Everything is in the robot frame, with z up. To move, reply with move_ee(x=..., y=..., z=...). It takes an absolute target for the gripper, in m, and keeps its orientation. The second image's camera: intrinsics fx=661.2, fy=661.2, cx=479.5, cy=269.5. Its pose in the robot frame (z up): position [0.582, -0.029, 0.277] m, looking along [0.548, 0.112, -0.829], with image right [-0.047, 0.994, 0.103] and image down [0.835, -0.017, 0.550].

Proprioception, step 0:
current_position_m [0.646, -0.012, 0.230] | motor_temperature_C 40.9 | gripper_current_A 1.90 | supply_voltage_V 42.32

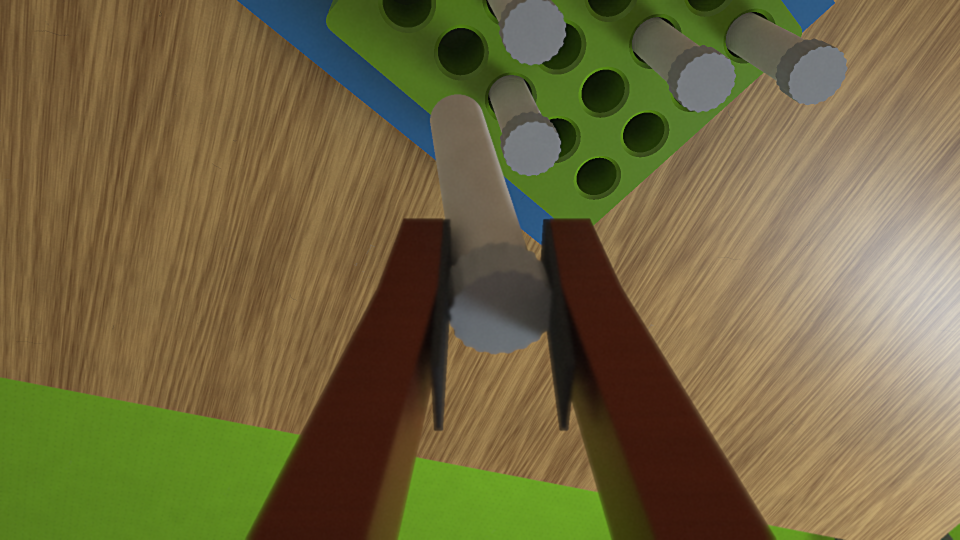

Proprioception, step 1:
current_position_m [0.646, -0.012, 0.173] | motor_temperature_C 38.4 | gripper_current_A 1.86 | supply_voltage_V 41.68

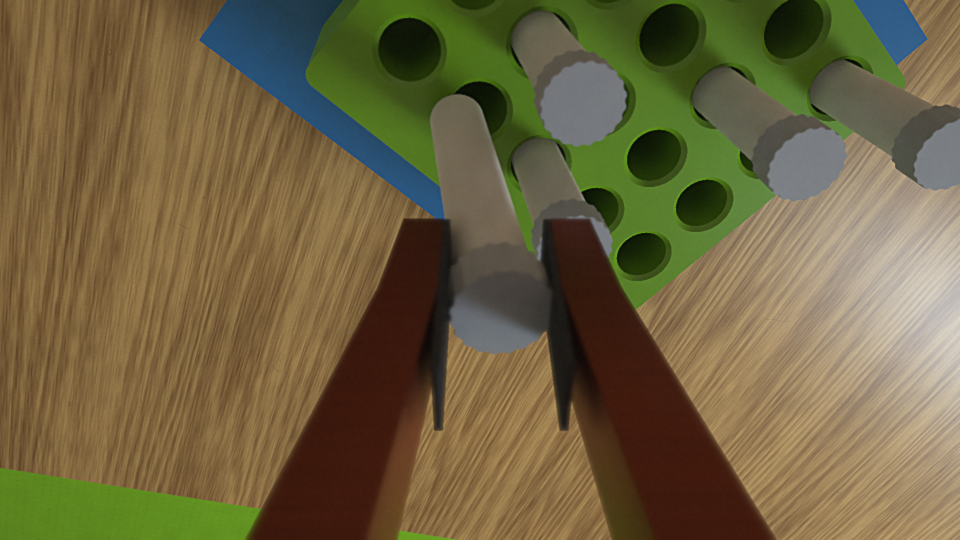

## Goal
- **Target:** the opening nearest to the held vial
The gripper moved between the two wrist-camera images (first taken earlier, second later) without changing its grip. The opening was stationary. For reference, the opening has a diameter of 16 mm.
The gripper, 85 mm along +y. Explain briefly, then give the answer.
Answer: Now at [0.646, -0.012, 0.173]
Move by [0.000, 0.085, 0.000]
x: 0.646 + 0.000 = 0.646
y: -0.012 + 0.085 = 0.073
z: 0.173 + 0.000 = 0.173
So: move_ee(x=0.646, y=0.073, z=0.173)
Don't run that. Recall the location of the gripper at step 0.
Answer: [0.646, -0.012, 0.230]
